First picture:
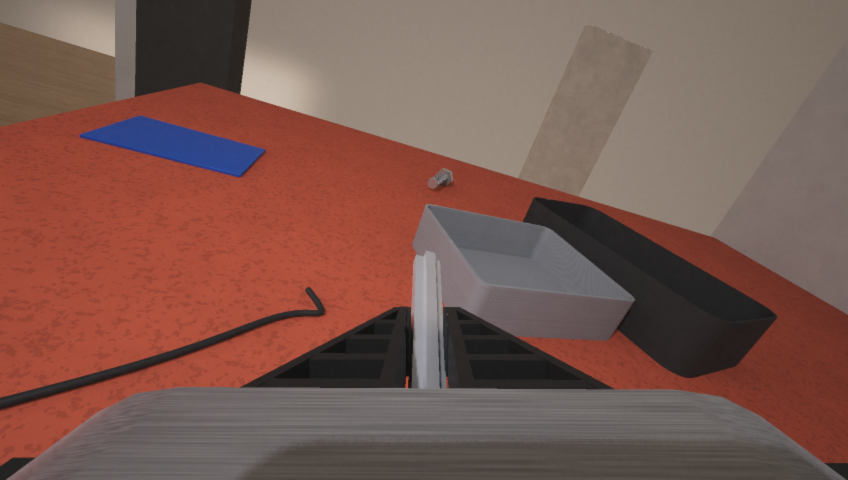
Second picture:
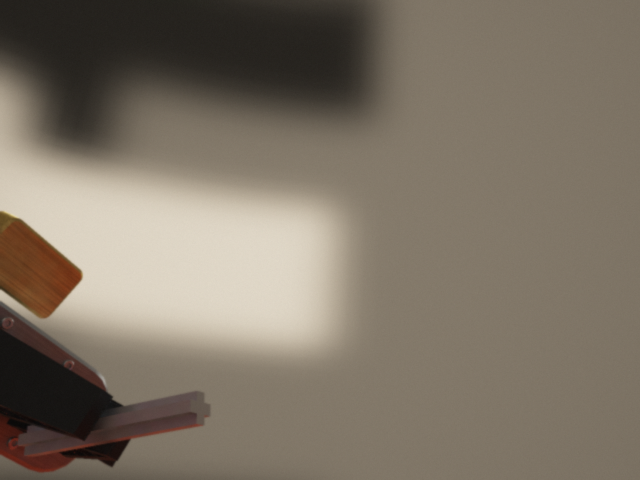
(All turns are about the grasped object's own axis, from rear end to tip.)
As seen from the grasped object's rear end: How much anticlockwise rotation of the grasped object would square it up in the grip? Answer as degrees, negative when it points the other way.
+18
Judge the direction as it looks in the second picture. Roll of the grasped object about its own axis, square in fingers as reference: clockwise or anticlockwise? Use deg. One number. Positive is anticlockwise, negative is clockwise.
+18
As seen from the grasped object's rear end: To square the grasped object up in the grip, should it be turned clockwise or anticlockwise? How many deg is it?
Anticlockwise, 18°
